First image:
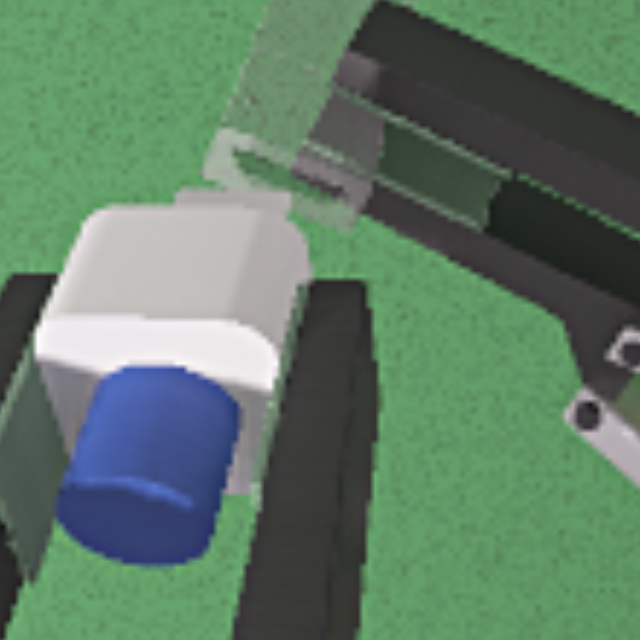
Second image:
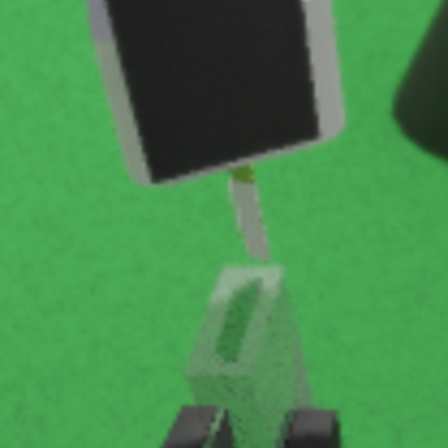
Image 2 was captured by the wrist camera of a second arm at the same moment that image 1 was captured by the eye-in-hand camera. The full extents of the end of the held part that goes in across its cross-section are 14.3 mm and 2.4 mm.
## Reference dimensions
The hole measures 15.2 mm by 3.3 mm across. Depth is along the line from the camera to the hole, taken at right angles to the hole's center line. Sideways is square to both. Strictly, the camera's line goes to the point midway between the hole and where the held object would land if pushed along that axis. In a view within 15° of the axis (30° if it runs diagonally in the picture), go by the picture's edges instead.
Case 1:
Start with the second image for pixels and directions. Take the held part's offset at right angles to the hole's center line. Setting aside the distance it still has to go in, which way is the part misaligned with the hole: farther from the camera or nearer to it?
Farther
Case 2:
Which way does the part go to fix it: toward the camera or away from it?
Toward the camera, 3.9 mm.
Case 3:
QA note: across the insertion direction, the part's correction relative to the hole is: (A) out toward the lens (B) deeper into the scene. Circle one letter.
A
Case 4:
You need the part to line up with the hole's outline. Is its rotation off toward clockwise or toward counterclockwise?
It's off toward counterclockwise.
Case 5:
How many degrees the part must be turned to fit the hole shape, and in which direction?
26° clockwise
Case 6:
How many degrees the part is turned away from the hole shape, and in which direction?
26° counterclockwise
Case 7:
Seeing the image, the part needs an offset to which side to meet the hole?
The left
